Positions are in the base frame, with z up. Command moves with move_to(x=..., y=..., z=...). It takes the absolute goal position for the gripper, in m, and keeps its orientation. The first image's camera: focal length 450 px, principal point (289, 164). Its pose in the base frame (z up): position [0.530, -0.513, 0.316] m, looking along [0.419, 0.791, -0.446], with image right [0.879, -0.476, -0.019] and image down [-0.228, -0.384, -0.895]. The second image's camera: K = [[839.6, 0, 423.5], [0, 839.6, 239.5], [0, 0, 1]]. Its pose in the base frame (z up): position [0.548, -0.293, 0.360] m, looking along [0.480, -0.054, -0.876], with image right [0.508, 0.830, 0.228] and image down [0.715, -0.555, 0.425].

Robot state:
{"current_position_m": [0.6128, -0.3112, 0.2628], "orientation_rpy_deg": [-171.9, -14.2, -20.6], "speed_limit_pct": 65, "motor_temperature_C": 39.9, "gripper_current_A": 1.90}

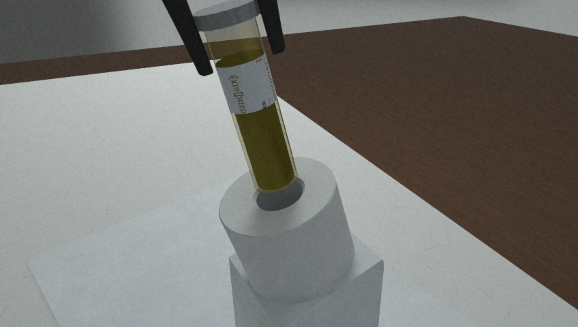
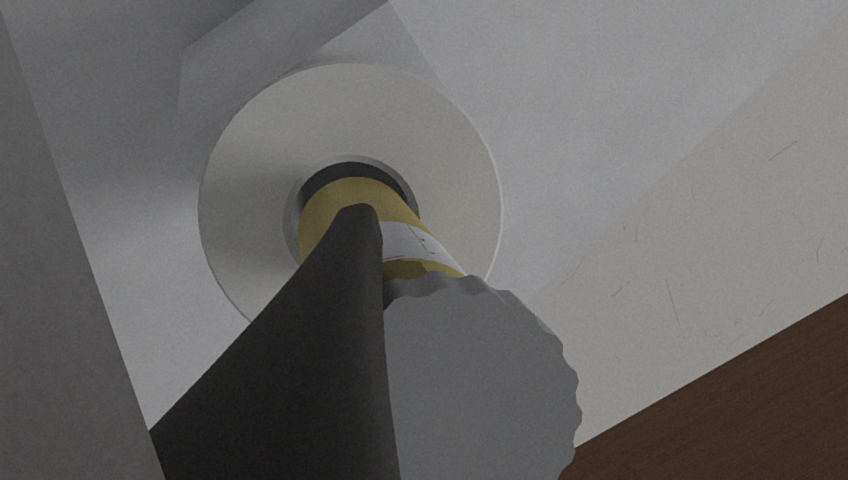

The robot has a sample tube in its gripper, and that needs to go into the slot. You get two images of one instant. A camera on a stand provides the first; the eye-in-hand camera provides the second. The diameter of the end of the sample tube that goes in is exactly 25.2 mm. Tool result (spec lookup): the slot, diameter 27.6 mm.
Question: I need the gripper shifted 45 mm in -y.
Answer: move_to(x=0.6128, y=-0.3562, z=0.2628)
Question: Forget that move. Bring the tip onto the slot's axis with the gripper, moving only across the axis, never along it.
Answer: move_to(x=0.6116, y=-0.3114, z=0.2624)
